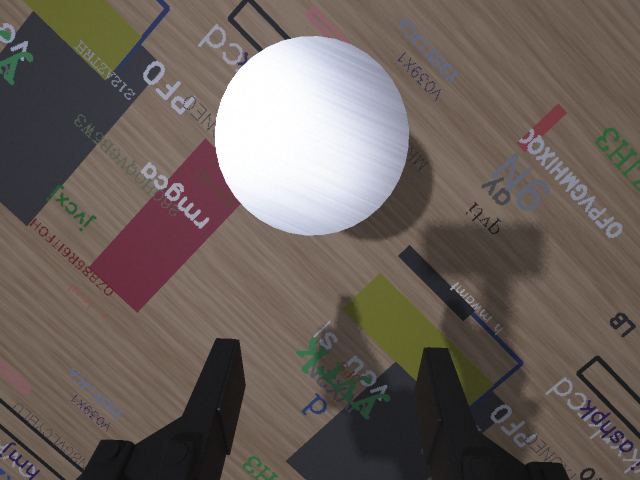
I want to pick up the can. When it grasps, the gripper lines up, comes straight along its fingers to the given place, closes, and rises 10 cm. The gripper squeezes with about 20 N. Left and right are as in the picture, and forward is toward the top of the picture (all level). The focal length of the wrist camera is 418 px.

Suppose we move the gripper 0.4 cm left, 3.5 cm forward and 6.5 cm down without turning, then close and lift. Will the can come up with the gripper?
No

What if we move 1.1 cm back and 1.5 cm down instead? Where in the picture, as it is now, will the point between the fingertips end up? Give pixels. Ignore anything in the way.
(330, 378)

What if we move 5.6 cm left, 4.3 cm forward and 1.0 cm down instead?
(153, 219)

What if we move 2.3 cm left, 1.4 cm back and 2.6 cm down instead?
(269, 367)

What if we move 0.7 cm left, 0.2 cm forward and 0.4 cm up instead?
(306, 367)

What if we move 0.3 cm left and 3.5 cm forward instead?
(320, 254)

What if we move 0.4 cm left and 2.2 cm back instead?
(317, 432)

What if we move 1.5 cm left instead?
(279, 366)
